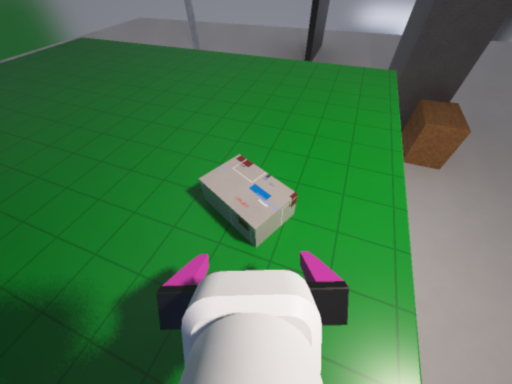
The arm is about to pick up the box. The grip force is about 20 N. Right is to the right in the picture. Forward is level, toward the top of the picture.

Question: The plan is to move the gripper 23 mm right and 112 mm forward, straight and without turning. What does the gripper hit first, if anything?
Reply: Nothing

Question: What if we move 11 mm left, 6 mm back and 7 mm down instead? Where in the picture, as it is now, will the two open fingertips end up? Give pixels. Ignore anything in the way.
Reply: (193, 273) and (284, 271)

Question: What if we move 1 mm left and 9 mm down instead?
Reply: (209, 265) and (296, 263)
